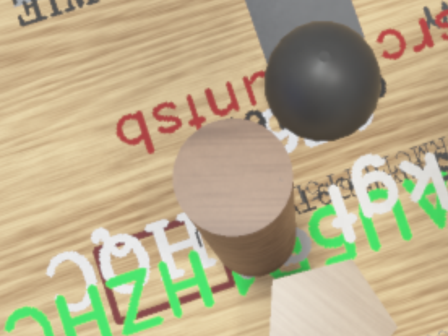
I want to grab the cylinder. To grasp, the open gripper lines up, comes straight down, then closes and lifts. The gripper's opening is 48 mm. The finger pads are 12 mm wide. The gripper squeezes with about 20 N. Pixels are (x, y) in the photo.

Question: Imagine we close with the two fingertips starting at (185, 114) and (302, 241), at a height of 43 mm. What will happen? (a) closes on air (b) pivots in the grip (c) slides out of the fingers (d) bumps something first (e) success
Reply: e
